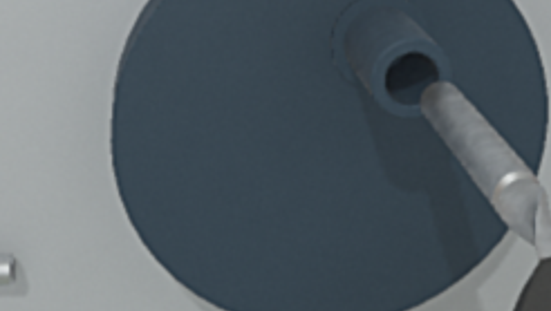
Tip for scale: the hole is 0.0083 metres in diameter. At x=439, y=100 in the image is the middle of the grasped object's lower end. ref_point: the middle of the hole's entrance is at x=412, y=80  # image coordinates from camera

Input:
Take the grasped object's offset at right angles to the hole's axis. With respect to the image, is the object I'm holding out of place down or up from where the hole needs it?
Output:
down
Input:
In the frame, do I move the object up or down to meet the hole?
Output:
up
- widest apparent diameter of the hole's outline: 56 px
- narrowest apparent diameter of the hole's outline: 51 px
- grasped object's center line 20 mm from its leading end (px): x=483, y=153
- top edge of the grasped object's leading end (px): x=440, y=84
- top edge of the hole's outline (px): x=415, y=53
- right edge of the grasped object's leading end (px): x=454, y=100
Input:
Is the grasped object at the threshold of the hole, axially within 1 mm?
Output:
yes
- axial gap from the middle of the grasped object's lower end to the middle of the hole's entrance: 0.0001 m
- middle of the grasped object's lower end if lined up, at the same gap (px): x=413, y=80
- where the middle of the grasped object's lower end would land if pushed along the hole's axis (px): x=438, y=99
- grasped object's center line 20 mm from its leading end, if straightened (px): x=483, y=153
